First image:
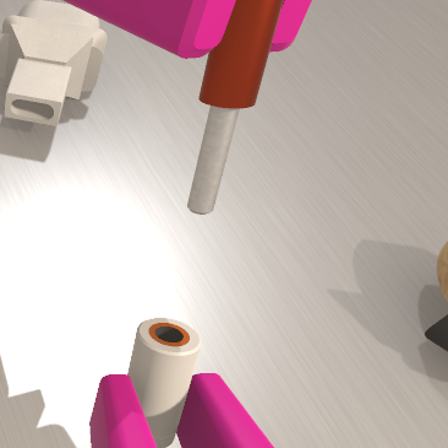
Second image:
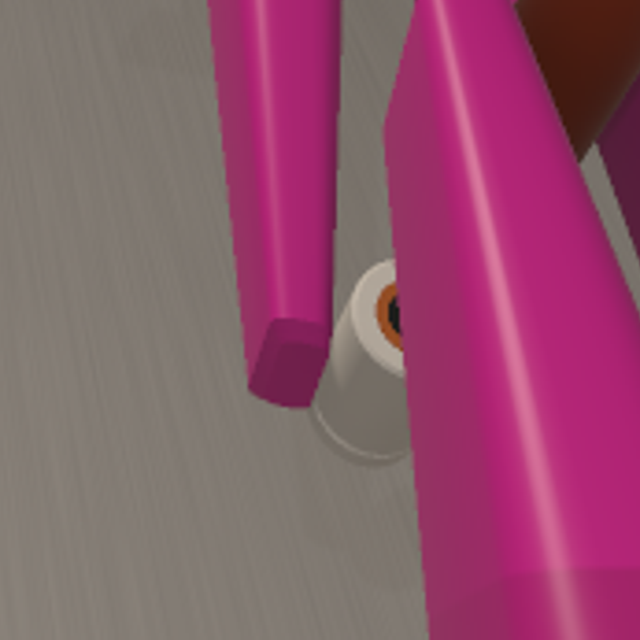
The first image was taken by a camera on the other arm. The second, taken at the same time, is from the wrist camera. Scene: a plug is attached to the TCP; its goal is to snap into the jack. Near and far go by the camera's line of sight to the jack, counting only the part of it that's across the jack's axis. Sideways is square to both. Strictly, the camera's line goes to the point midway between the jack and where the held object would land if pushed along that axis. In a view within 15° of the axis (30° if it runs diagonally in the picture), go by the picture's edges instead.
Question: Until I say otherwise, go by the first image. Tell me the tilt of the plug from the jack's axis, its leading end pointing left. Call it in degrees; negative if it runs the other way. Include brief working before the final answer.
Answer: Leading end at x=199, y=210
30 mm back along its center line: x=248, y=13
If it were straight, that would be at x=248, y=13
The difference has a component of 0.0 px right
At about 8.06 px/mm, that's 0.0 / 8.06 = 0.0 mm
Its back end leans asin(0.0 / 30) = 0° that way
Final answer: 0

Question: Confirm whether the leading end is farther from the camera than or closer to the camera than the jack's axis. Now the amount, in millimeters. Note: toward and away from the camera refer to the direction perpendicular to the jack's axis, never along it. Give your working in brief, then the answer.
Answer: The first image: leading end at x=199, y=210, jack at x=169, y=334
The second image: leading end at x=437, y=278, jack at x=416, y=317
Let g be the gap along the axis, d the offset away from the first image's camera, and s the offset to the right in the first image
s ≈ 0.0 mm
In the first image it looks 20.7 mm out along the axis: 0.82 g + 0.57 d = 20.7
In the second image it looks 3.3 mm out along the axis: 0.43 g - 0.9 d + 0.02 s = 3.3
Solving: g = 20.9 mm, d = 6.3 mm
Final answer: 6.3 mm farther

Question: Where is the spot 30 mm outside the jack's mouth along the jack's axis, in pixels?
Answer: x=209, y=172

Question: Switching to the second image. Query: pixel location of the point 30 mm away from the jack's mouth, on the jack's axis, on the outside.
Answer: x=505, y=162

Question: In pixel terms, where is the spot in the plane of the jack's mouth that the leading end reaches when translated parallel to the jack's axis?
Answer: x=380, y=377

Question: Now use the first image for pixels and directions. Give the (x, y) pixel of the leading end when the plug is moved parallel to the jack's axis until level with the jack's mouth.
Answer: x=173, y=314
